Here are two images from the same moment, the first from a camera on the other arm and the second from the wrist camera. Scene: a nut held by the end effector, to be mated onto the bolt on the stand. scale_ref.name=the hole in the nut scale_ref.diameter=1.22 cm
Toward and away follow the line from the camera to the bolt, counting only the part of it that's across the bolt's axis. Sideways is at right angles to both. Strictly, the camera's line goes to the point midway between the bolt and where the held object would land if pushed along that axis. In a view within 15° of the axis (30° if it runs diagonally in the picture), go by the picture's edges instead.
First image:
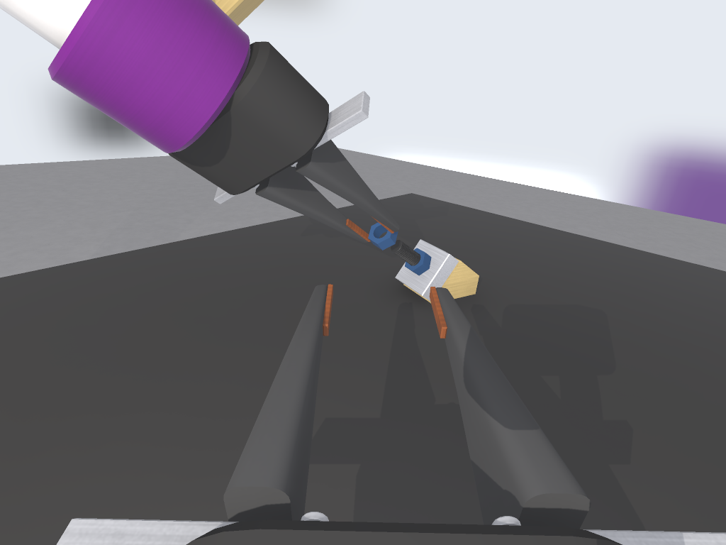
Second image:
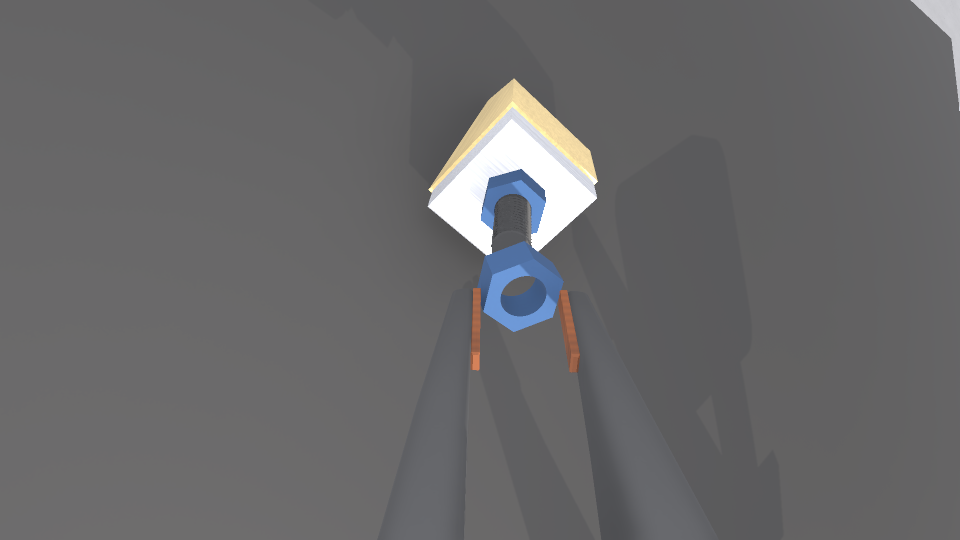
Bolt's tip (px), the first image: [395, 245]
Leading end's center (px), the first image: [385, 238]
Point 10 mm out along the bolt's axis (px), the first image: [388, 240]
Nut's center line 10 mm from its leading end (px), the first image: [380, 231]
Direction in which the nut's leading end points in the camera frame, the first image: [0.46, 0.44, 0.77]
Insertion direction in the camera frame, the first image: [0.67, 0.39, 0.63]
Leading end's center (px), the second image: [514, 276]
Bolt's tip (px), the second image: [511, 249]
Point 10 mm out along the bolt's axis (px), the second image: [510, 265]
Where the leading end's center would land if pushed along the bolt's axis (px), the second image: [515, 251]
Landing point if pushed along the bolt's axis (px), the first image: [397, 246]
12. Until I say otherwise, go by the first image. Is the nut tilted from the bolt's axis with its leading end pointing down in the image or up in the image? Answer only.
Down
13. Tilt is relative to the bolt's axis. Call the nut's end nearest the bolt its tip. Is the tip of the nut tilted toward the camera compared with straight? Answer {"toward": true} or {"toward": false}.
{"toward": false}
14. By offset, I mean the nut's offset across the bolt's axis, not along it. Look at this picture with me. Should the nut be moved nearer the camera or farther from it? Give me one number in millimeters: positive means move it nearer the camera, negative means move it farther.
-1.4 mm
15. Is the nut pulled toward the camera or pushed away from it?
pulled
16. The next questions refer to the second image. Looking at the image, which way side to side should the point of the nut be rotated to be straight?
Right
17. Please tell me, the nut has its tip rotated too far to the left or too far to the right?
Too far to the left.
